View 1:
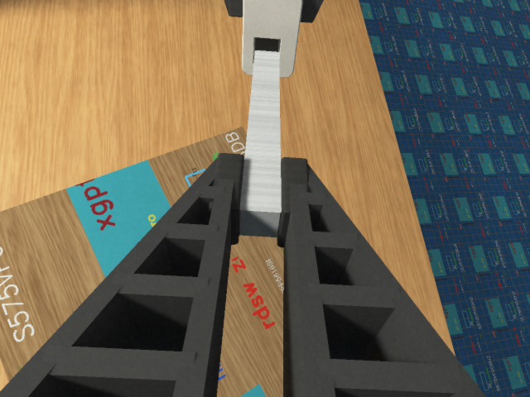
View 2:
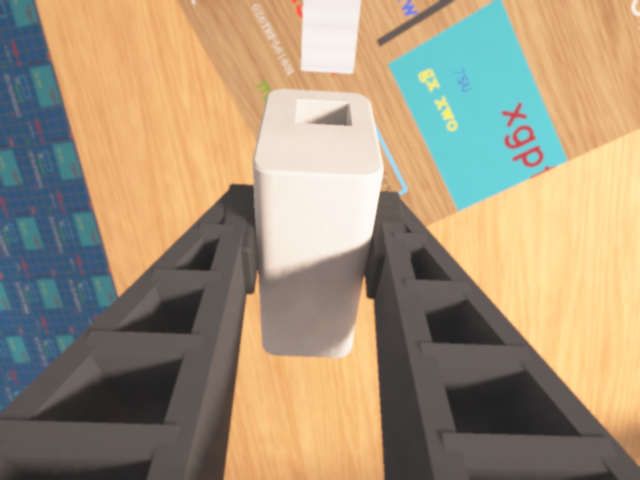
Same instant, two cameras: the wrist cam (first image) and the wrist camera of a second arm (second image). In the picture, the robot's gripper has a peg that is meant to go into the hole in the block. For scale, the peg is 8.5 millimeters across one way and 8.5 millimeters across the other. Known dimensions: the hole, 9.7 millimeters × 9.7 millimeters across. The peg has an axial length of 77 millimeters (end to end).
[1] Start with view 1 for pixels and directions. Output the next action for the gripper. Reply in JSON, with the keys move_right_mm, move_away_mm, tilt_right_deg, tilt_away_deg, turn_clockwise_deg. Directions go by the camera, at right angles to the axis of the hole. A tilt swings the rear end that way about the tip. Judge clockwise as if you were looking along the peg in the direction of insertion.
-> {"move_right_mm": 0.0, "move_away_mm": -0.2, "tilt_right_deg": 0, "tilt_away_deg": 0, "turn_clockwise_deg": 0}
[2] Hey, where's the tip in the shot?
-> (266, 62)
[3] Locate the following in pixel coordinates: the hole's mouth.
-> (266, 51)
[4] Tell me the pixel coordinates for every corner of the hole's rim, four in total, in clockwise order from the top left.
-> (254, 37), (280, 39), (278, 65), (253, 63)
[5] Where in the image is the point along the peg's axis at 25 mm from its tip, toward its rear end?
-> (264, 98)
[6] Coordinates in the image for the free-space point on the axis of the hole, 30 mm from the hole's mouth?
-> (265, 92)
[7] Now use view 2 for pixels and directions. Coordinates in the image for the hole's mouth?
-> (323, 112)
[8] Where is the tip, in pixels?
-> (326, 63)
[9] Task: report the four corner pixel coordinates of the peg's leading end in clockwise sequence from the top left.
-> (302, 53), (350, 56), (352, 74), (301, 71)
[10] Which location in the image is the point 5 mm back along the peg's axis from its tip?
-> (328, 32)
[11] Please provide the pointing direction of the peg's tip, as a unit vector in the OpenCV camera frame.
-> [-0.06, 0.74, 0.67]
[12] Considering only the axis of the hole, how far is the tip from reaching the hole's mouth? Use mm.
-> 9 mm
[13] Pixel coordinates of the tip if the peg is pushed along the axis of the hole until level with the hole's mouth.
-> (323, 111)
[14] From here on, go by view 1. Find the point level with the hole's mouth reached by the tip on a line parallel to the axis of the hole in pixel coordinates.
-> (266, 52)
